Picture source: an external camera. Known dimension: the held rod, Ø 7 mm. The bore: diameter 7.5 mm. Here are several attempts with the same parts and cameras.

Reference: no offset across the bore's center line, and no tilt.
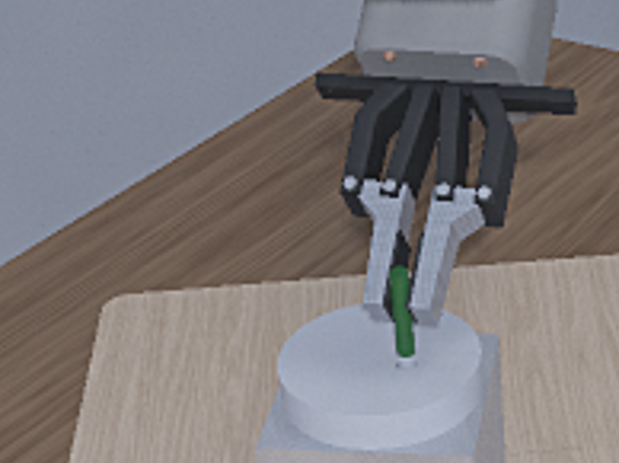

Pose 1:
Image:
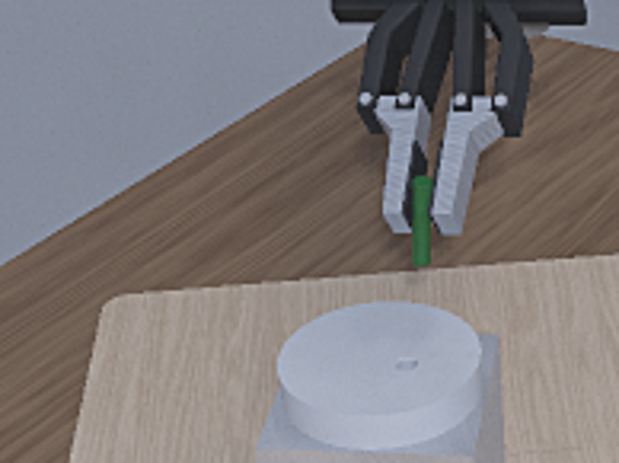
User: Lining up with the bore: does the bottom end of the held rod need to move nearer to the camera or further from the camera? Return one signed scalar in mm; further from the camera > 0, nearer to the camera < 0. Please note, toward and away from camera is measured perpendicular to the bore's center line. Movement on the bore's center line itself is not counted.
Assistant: -26.0
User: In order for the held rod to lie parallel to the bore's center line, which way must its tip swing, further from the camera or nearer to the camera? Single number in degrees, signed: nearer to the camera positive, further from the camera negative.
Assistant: 1.5

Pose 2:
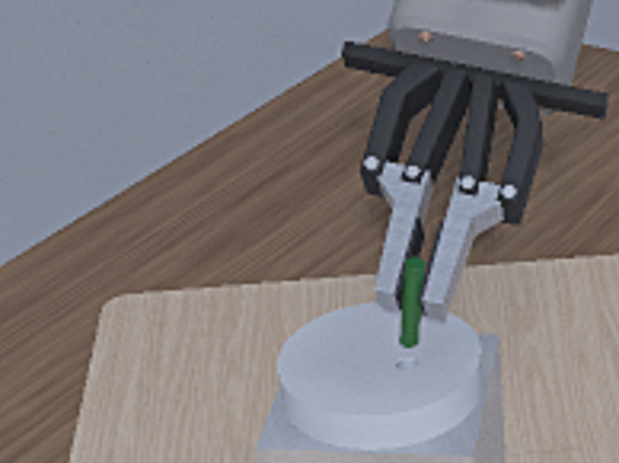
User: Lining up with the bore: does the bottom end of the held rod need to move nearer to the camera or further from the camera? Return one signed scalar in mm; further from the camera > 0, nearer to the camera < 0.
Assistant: 7.3
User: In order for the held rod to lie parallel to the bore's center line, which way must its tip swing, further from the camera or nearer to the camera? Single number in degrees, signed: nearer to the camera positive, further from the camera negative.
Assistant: 4.2

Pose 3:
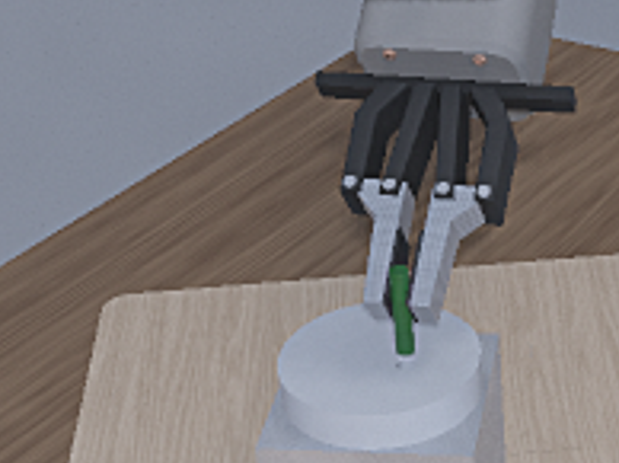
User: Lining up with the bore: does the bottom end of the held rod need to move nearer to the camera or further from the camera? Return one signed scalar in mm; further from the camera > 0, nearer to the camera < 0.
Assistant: -0.2
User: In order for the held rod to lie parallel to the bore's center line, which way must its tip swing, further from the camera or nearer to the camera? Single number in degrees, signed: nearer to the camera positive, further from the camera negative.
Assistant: 0.0

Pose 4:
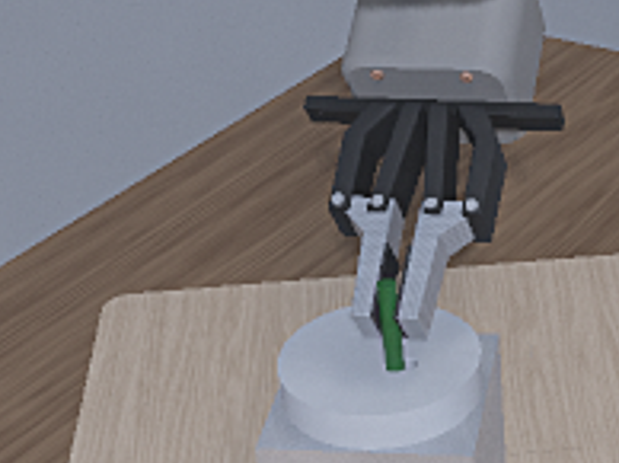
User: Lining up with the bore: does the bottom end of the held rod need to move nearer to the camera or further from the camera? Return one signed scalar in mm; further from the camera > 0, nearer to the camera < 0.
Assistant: 6.4
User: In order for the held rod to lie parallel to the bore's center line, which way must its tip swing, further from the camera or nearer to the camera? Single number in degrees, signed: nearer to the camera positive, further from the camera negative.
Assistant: -4.4

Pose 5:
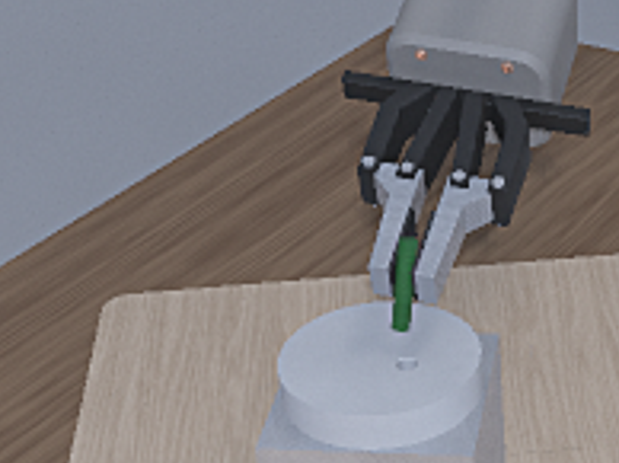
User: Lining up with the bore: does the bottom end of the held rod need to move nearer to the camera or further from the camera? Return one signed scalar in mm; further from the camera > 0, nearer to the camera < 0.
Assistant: -10.0
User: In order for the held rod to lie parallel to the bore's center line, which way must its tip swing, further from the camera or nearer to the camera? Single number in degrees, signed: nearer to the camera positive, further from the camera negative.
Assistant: -11.0

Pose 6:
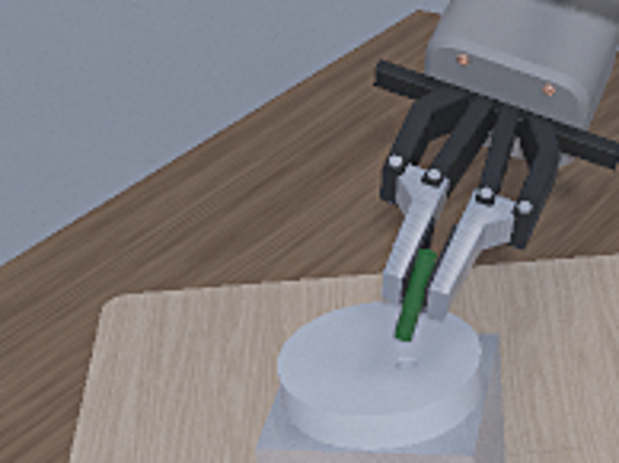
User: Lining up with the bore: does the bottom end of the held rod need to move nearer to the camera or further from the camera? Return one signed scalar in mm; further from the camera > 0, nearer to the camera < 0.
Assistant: 1.6
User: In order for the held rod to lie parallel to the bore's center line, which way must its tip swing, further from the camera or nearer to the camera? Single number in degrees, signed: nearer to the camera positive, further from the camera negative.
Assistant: -7.5

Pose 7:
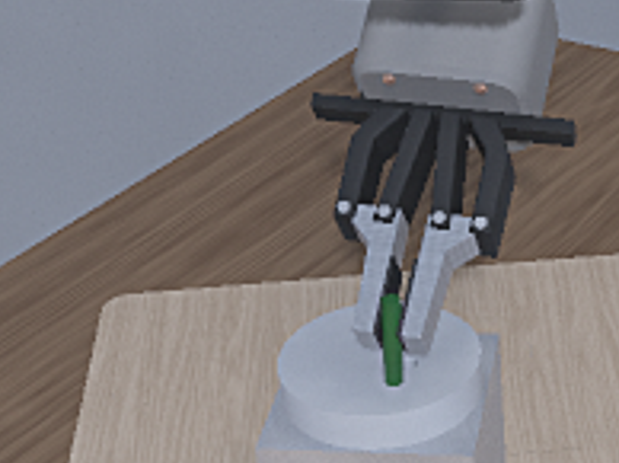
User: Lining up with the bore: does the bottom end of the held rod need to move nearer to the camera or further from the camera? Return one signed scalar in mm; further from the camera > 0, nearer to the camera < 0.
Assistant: 14.5
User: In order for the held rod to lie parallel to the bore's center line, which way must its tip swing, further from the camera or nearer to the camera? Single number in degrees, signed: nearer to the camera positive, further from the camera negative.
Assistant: -0.4
